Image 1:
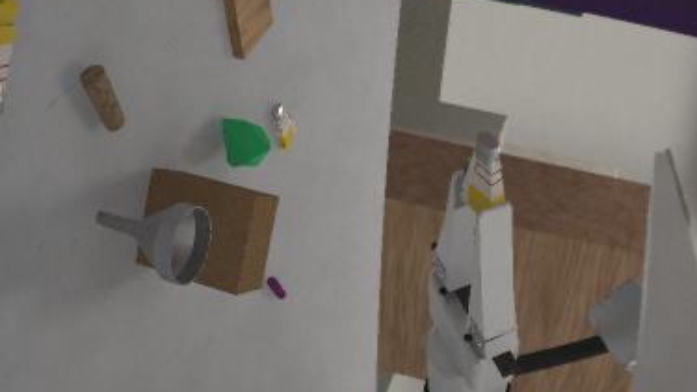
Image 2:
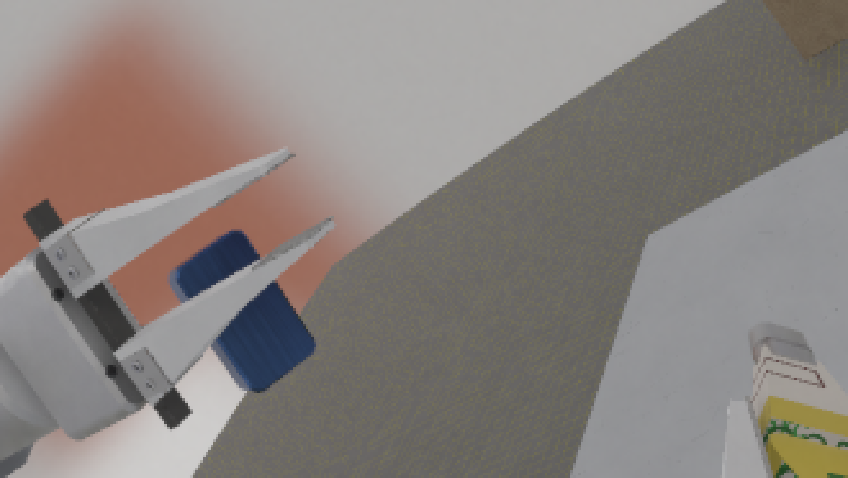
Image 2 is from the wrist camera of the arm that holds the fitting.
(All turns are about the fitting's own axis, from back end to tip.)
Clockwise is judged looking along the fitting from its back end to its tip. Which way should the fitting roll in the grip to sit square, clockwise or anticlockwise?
anticlockwise

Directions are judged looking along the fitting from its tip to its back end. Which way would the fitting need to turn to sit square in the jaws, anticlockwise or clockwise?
clockwise

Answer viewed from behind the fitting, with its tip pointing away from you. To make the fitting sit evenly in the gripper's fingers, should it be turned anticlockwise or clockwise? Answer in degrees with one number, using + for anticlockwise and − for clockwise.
16

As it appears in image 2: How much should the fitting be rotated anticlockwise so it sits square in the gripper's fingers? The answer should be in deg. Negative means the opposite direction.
16
